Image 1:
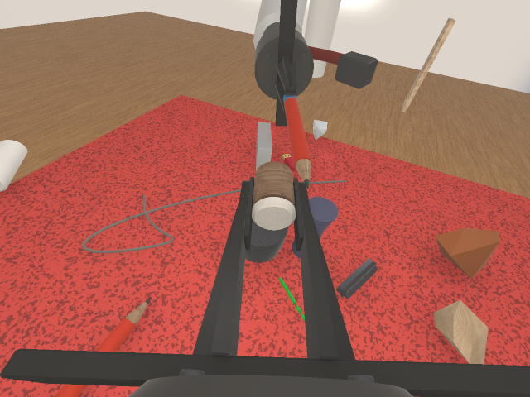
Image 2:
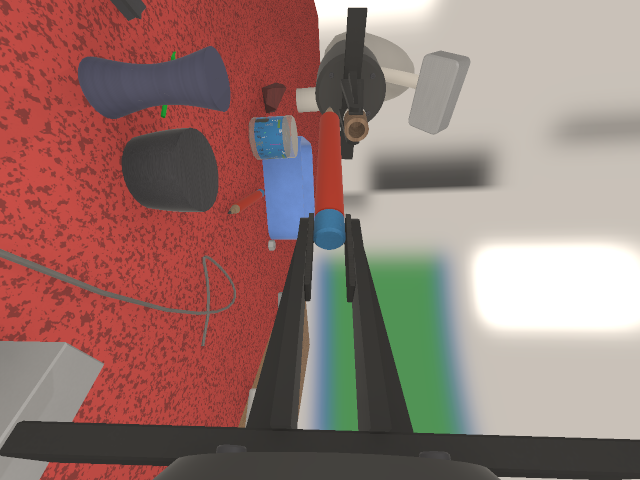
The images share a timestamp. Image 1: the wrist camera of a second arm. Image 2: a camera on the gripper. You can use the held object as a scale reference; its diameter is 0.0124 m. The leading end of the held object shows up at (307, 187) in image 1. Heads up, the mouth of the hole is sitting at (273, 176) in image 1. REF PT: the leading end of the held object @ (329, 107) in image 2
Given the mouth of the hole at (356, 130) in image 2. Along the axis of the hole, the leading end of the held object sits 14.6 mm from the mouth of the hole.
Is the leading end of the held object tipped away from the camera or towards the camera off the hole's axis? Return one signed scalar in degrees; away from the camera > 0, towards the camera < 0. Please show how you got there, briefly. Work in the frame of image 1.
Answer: Leading end at (307, 187)
50 mm back along its center line: (298, 141)
If it were straight, that would be at (301, 141)
The difference has a component of 0.9 px towards the camera
At about 1.13 px/mm, that's 0.9 / 1.13 = 0.8 mm
Its rear end leans asin(0.8 / 50) = 1° that way, so its leading end points away from the camera
=> 1

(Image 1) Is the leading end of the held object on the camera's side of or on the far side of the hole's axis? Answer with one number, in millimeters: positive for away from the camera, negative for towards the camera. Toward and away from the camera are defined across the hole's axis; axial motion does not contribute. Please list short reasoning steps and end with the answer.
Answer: Image 1: leading end at (307, 187), hole at (273, 176)
Image 2: leading end at (329, 107), hole at (356, 130)
Let g be the gap along the axis, d the offset away from image 1's camera, and s the offset to the right in image 1
s ≈ 18.1 mm
In image 1 it looks -6.9 mm out along the axis: 0.66 g - 0.74 d + 0.09 s = -6.9
In image 2 it looks -15.8 mm across the axis (right is positive): -0.92 d + 0.38 s = -15.8
Solving: g = 14.7 mm, d = 24.6 mm
=> 24.6

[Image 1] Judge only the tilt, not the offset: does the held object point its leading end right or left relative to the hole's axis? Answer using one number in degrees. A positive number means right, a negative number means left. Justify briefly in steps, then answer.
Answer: Leading end at (307, 187)
50 mm back along its center line: (298, 141)
If it were straight, that would be at (301, 141)
The difference has a component of 3.0 px left
At about 1.34 px/mm, that's 3.0 / 1.34 = 2.2 mm
Its rear end leans asin(2.2 / 50) = 3° that way, so its leading end points right
=> 3
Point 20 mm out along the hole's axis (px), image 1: (273, 152)
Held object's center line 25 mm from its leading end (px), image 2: (329, 123)
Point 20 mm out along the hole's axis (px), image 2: (358, 141)
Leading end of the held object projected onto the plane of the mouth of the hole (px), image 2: (329, 99)
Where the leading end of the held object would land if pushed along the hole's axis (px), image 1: (310, 205)
